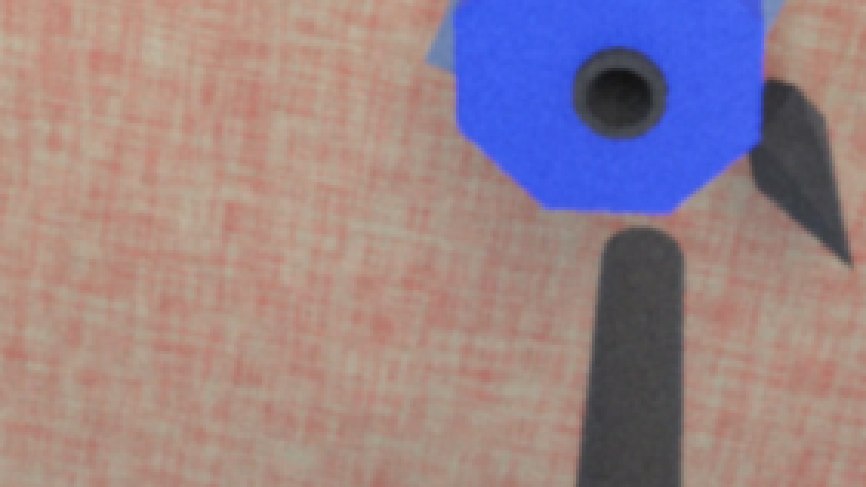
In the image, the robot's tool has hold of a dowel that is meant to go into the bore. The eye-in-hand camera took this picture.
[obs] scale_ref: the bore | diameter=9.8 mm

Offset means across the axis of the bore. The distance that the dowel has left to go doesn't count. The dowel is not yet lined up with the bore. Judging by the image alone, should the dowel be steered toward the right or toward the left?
Toward the left
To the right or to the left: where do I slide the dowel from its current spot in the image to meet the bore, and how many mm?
To the left, 4.7 mm
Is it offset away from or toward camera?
Toward
